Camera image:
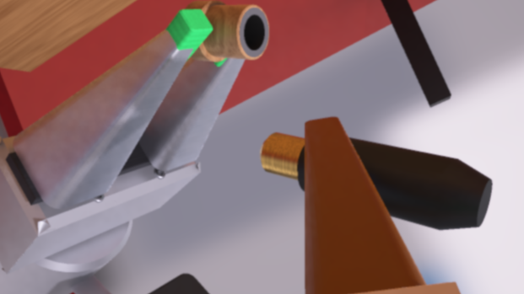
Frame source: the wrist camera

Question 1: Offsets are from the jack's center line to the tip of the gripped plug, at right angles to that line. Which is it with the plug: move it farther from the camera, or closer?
Move it farther from the camera, 20.9 mm.

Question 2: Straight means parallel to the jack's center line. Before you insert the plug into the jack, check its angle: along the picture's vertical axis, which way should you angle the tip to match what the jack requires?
Down

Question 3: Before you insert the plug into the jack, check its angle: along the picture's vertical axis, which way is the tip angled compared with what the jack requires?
Up

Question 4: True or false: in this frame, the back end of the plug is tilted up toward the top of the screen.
False

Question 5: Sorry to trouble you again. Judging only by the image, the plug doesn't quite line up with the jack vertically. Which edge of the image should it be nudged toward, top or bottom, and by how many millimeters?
Top, 32.6 mm
